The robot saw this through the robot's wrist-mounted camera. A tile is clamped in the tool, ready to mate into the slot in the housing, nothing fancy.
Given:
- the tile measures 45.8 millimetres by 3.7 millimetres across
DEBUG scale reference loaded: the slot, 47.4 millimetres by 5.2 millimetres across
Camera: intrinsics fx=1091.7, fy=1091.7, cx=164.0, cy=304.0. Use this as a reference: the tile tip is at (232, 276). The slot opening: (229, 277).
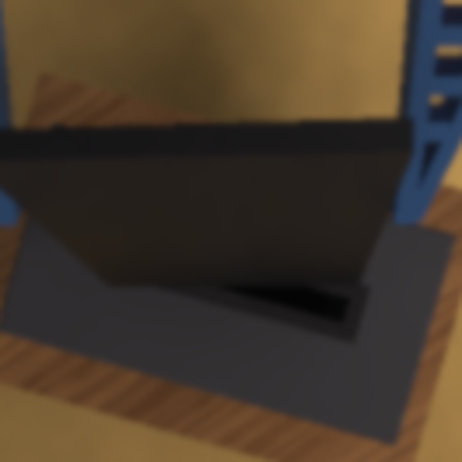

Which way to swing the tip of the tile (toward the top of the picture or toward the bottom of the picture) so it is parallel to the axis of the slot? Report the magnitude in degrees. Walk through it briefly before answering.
Tip at (232, 276)
50 mm back along its center line: (214, 220)
If it were straight, that would be at (240, 271)
The difference has a component of 51.5 px toward the top of the picture
At about 7.23 px/mm, that's 51.5 / 7.23 = 7.1 mm
Its tail end leans asin(7.1 / 50) = 8° that way, so its tip points toward the bottom of the picture
So: up, 8 deg
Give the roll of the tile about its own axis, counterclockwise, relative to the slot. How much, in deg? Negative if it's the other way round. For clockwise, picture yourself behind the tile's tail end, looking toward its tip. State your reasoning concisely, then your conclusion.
Across its tip, its midline runs from (109, 277) to (359, 274)
Matched to the slot, that would run from (114, 243) to (354, 309)
So it's rolled about 16° counterclockwise
So: 16
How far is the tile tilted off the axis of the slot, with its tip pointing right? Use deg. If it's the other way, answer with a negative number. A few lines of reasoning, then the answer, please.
Tip at (232, 276)
50 mm back along its center line: (214, 220)
If it were straight, that would be at (240, 271)
The difference has a component of 26.2 px left
At about 7.23 px/mm, that's 26.2 / 7.23 = 3.6 mm
Its tail end leans asin(3.6 / 50) = 4° that way, so its tip points right
So: 4
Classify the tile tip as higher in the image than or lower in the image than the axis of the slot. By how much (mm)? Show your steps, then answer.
Tip at (232, 276), slot at (229, 277)
Gap along the axis ≈ 12.5 mm
Pushed straight in, it lands at (231, 277)
Its miss has a component of 0.7 px toward the top of the picture
Scale that way ≈ 5.12 px/mm
Offset = 0.7 / 5.12 = 0.1 mm
So: higher, 0.1 mm
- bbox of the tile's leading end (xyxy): [109, 264, 359, 287]
